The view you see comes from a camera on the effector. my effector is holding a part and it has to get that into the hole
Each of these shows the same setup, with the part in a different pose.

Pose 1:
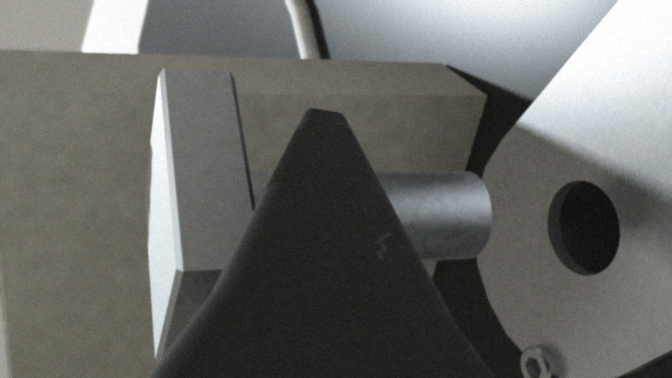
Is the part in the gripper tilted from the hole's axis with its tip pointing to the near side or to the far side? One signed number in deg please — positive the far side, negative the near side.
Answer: -3

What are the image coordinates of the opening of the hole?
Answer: (581, 227)

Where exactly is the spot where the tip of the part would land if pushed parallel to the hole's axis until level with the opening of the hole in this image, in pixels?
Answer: (555, 207)

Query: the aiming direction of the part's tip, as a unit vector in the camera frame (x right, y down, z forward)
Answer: [0.93, -0.01, 0.36]

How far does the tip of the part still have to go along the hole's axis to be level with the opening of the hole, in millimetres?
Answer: 13 mm

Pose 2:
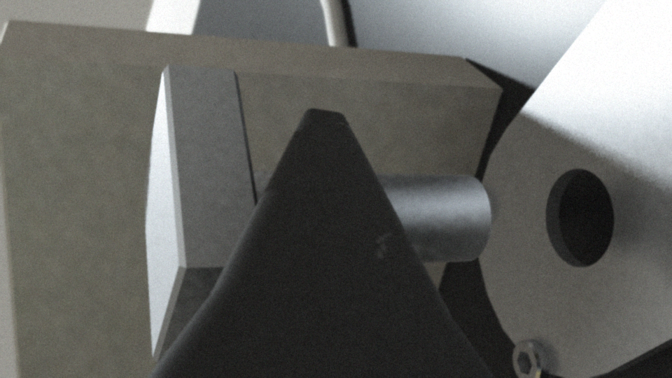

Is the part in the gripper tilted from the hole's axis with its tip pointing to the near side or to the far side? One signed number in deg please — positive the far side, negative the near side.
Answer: 2

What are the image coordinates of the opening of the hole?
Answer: (577, 217)

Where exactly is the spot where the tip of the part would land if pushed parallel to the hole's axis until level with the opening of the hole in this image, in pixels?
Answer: (546, 216)

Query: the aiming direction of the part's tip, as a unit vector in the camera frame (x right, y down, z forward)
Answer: [0.93, 0.01, 0.37]

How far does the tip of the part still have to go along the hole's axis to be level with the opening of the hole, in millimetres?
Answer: 11 mm
